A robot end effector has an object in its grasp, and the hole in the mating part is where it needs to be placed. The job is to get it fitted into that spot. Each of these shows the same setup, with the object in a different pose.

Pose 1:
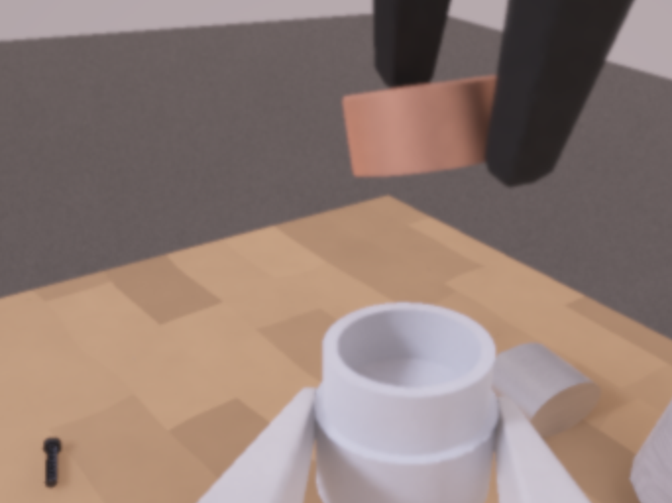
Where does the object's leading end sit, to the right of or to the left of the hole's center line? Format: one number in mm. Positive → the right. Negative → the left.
+2.0
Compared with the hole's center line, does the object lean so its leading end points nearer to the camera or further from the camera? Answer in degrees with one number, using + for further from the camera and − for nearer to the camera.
-14.0
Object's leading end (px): (434, 162)
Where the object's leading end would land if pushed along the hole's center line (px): (424, 341)

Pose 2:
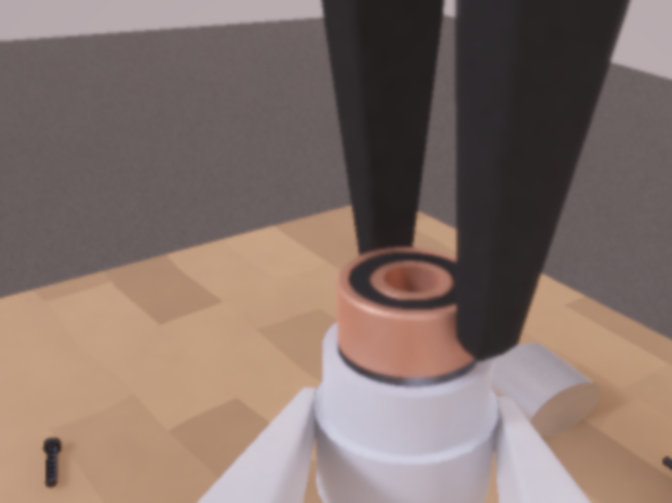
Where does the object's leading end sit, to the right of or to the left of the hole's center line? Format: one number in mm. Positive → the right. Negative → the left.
0.0
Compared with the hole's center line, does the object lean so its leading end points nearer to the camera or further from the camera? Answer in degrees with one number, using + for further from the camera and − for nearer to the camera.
-0.3
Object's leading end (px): (409, 336)
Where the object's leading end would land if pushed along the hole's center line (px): (408, 345)

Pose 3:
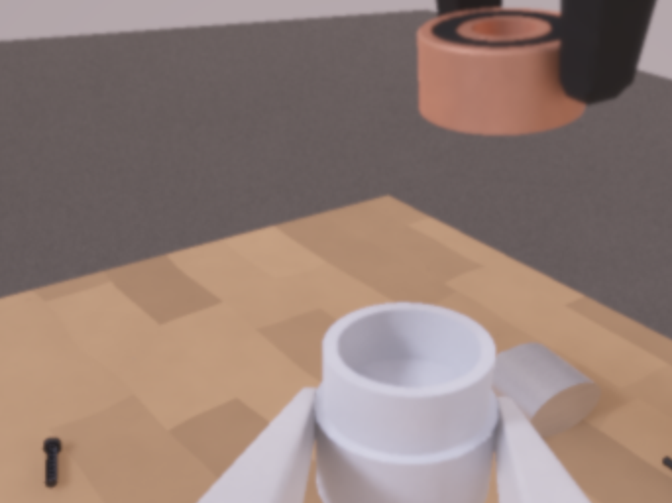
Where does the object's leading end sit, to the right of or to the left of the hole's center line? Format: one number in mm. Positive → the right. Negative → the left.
+9.3
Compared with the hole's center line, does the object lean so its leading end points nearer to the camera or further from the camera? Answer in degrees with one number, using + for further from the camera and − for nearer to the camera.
+3.5
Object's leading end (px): (501, 104)
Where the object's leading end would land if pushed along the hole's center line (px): (477, 327)

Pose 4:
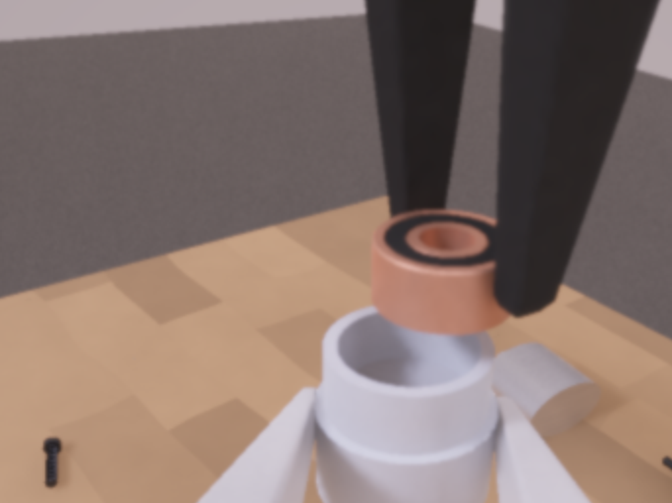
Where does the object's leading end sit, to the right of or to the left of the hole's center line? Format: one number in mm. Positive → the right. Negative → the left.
+4.2
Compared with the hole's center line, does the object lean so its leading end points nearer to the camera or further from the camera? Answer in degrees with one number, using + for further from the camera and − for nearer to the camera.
0.0
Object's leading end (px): (442, 297)
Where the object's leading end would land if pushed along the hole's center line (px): (440, 333)

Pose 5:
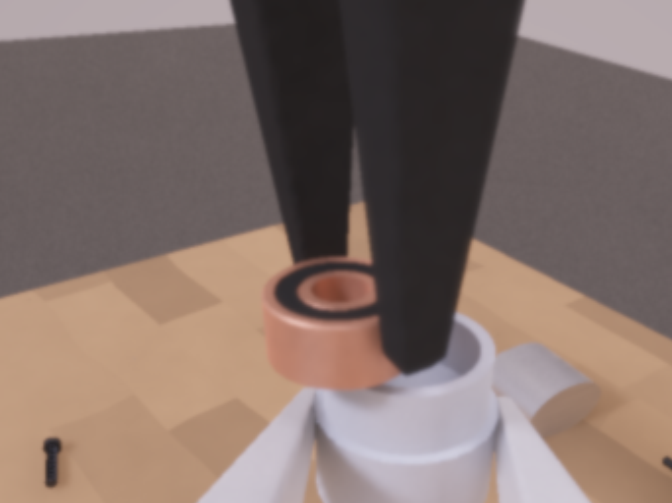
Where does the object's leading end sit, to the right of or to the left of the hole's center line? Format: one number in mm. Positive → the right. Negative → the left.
-8.9
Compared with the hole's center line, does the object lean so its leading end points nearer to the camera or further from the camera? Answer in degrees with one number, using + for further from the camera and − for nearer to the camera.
-1.5
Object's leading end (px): (342, 348)
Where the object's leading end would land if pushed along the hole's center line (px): (342, 358)

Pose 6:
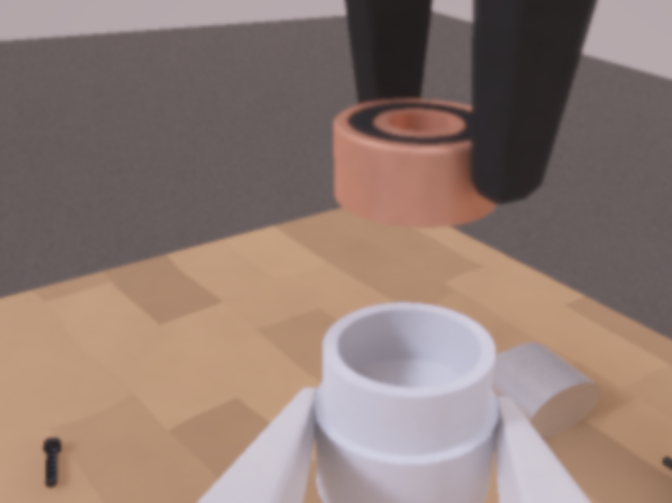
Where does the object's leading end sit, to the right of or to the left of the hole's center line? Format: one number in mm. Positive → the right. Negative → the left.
0.0
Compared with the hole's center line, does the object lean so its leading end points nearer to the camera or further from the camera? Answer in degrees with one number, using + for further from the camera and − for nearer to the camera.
0.0
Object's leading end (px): (416, 194)
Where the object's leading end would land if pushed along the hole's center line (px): (409, 345)
